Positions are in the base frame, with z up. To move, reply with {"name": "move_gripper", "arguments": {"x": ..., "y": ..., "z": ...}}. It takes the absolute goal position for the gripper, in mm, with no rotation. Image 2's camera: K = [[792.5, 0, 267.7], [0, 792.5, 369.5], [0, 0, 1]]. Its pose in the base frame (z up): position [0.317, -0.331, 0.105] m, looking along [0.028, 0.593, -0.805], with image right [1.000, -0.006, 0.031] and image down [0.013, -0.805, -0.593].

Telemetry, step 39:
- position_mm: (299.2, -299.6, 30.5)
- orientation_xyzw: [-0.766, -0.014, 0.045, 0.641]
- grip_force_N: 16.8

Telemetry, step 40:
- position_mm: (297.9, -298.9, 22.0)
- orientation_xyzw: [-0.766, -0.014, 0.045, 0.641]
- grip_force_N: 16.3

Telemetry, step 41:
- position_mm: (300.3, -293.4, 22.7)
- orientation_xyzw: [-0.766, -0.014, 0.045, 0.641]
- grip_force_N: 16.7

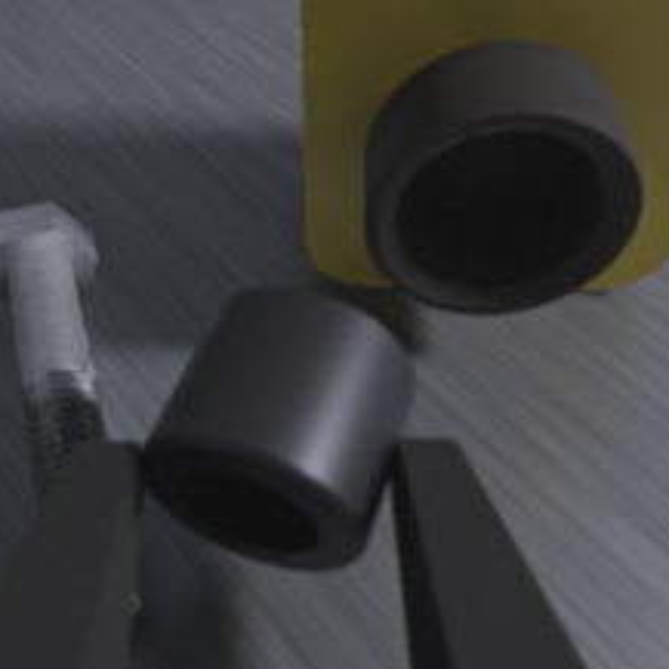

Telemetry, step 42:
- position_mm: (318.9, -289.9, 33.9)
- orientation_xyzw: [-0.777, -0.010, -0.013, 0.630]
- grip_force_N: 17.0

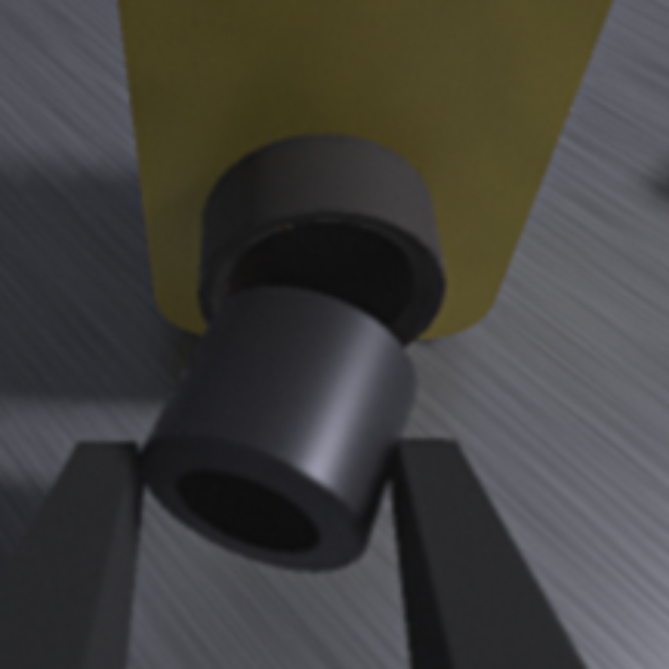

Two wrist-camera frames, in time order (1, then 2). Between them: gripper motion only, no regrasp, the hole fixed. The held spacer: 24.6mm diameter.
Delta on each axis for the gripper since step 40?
(21.0, 9.0, 11.9)

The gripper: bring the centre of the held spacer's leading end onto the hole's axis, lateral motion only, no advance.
{"name": "move_gripper", "arguments": {"x": 321.5, "y": -289.9, "z": 26.7}}

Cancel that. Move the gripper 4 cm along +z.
{"name": "move_gripper", "arguments": {"x": 318.9, "y": -289.9, "z": 73.9}}
